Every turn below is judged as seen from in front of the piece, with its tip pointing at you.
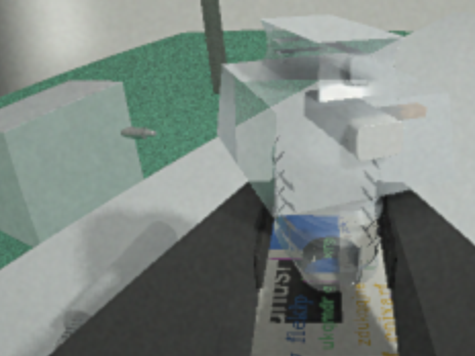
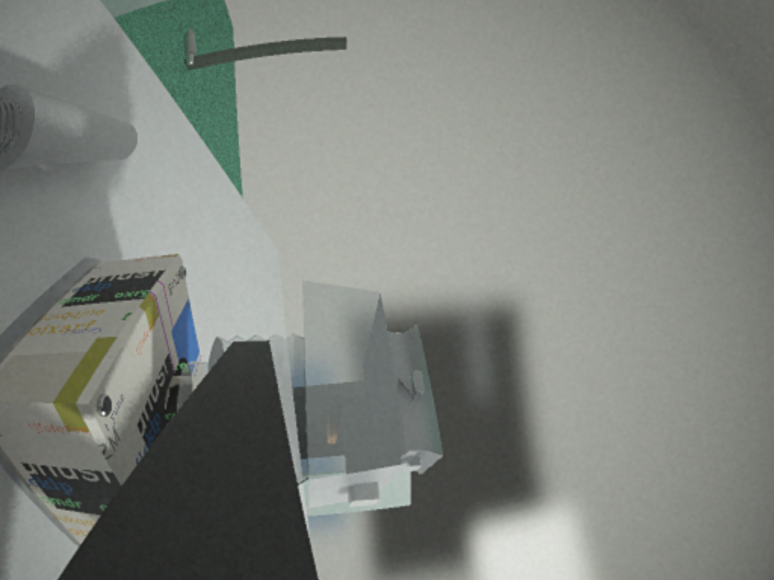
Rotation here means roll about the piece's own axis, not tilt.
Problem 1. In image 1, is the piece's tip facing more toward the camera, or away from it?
away
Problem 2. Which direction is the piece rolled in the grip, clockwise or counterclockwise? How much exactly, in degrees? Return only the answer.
clockwise, 24 deg
